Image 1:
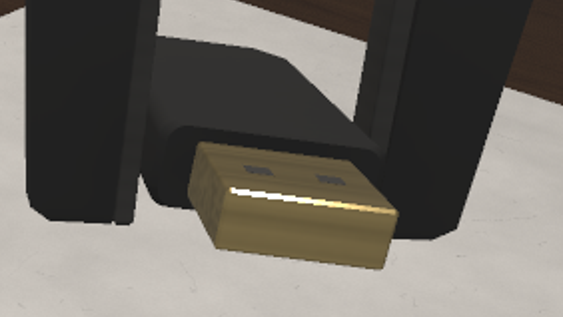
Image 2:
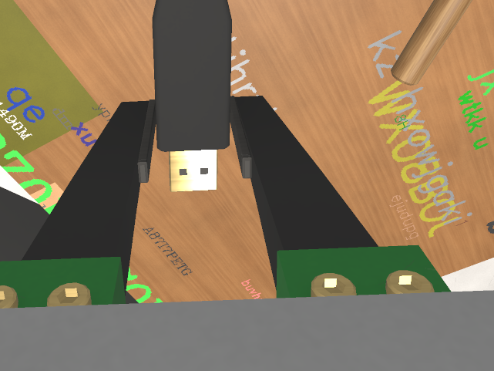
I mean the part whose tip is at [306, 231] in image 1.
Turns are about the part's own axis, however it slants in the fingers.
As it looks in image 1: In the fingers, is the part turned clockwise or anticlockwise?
Clockwise
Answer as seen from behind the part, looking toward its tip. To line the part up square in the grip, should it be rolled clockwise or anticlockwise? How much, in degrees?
Clockwise, 4°
